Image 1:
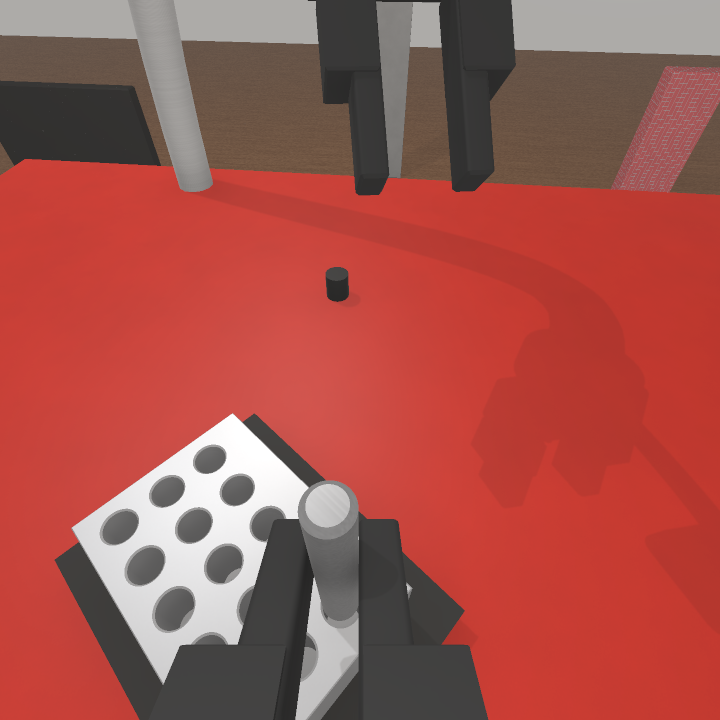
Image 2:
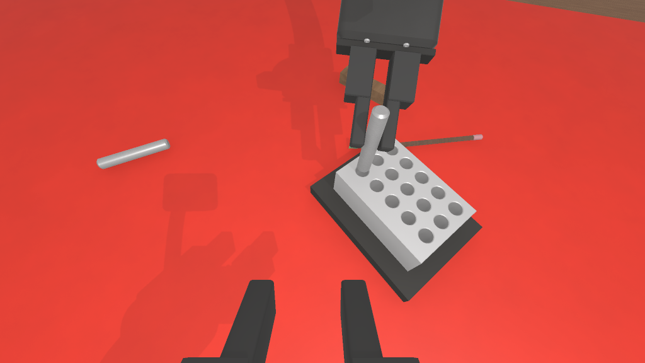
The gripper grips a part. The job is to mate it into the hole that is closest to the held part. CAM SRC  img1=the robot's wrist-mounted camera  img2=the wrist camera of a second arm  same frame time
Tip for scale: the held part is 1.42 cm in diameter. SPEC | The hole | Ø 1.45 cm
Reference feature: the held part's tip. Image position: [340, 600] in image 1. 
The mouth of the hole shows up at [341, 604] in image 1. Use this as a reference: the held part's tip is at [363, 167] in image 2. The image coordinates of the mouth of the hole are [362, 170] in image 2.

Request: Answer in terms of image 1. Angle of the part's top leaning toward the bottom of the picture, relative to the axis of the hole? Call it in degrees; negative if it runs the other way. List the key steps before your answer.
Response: Leading end at [340, 600]
50 mm back along its center line: [334, 556]
If it were straight, that would be at [334, 556]
The difference has a component of 0.0 px toward the bottom of the picture
At about 3.6 px/mm, that's 0.0 / 3.6 = 0.0 mm
Its top leans asin(0.0 / 50) = 0° that way
=> 0

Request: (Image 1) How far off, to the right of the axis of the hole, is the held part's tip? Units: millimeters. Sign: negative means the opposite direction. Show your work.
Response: Leading end at [340, 600], hole at [341, 604]
Gap along the axis ≈ 6.3 mm
Pushed straight in, it lands at [341, 604]
Its miss has a component of 0.0 px to the left
Scale that way ≈ 2.57 px/mm
Offset = 0.0 / 2.57 = 0.0 mm
=> 0.0
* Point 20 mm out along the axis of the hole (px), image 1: [339, 590]
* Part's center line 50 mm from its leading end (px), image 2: [372, 138]
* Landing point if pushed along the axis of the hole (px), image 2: [362, 170]
